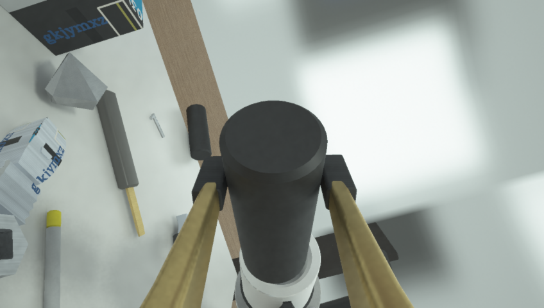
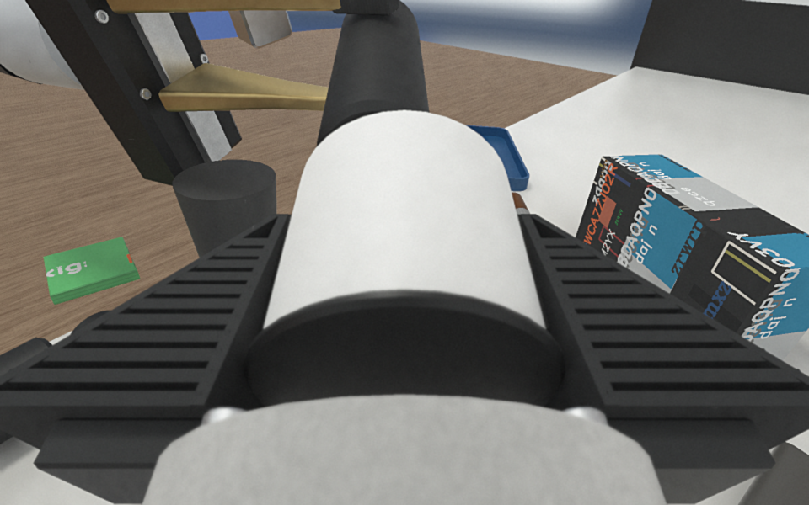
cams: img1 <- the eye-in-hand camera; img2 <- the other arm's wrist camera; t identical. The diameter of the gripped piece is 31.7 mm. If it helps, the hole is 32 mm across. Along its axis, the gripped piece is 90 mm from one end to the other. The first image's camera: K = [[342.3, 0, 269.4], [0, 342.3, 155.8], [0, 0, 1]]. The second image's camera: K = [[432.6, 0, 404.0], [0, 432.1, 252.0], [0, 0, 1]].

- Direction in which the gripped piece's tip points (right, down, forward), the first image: [0.02, 0.61, 0.80]
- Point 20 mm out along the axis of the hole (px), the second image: (404, 150)
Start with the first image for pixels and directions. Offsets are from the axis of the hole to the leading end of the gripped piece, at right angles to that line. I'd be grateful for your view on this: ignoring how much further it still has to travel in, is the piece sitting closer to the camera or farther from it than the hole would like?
closer
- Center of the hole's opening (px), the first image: (280, 254)
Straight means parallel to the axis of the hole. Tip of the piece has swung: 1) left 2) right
2
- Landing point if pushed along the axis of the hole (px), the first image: (273, 269)
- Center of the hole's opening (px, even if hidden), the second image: (404, 202)
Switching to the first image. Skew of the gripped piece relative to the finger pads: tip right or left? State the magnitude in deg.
0°
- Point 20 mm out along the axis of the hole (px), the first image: (281, 239)
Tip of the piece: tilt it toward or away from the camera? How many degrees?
Toward, 2°
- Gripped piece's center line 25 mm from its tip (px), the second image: (377, 113)
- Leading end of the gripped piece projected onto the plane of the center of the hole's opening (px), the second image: (371, 217)
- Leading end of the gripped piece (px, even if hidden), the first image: (274, 252)
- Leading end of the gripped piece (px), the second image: (375, 159)
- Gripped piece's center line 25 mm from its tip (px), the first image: (274, 230)
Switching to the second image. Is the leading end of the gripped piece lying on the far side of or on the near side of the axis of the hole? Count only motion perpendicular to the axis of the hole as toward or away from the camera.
Far side
